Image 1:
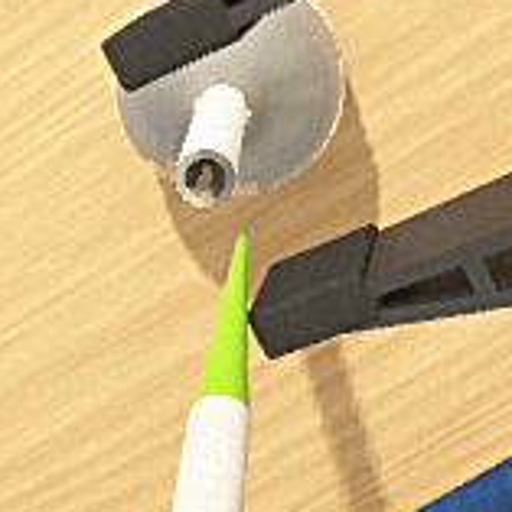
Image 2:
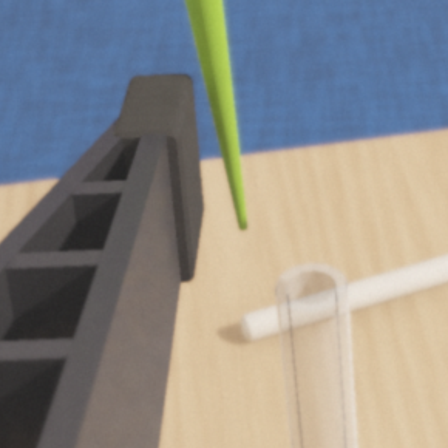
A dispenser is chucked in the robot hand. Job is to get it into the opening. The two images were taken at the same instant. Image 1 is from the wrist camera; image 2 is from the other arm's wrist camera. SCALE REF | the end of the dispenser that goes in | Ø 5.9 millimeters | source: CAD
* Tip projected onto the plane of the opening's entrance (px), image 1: (245, 211)
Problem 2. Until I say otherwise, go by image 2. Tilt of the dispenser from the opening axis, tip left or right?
Right
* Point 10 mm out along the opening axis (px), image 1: (200, 196)
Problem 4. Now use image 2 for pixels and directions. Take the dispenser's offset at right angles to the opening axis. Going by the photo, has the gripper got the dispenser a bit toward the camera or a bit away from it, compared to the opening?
A bit toward the camera, 3 mm.
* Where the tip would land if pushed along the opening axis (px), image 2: (252, 306)
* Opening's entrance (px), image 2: (311, 287)
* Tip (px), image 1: (242, 236)
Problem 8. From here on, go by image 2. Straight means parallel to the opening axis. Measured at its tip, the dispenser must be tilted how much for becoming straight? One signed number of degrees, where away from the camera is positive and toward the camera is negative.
+2.4°
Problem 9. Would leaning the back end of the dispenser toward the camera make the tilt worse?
No
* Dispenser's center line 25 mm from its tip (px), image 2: (211, 47)
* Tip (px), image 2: (243, 228)
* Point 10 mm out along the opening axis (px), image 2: (306, 225)
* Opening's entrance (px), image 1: (205, 178)
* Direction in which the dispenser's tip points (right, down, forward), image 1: [0.09, -0.26, 0.96]
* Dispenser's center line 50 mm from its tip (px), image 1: (221, 407)
